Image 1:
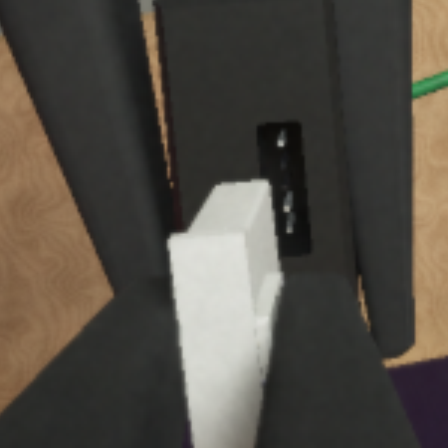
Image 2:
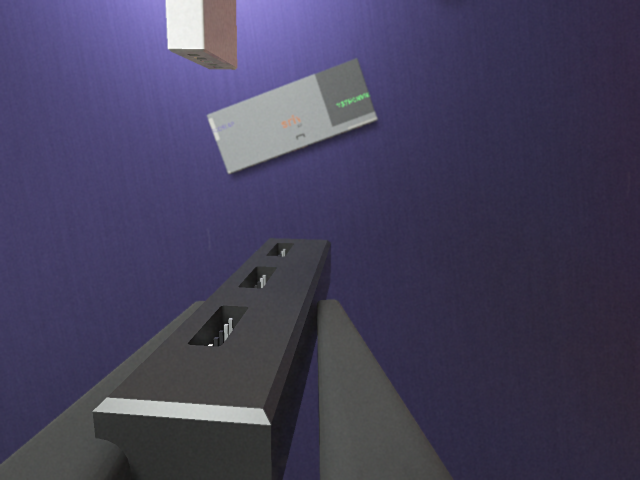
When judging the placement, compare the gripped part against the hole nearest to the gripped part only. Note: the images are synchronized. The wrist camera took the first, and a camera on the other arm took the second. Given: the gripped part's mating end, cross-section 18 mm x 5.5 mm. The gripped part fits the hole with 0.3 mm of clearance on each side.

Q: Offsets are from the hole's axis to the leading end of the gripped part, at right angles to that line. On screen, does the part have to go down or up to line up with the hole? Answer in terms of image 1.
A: Down

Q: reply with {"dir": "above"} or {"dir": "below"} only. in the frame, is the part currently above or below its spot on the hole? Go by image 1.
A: {"dir": "above"}

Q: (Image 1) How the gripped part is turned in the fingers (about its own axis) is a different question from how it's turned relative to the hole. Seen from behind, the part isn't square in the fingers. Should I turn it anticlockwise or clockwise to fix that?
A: clockwise
